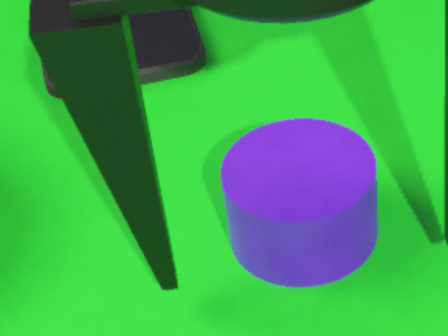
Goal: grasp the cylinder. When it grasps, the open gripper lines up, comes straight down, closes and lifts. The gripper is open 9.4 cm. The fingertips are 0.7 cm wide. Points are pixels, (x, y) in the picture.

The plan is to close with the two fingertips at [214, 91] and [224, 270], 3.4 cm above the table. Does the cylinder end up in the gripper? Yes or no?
No
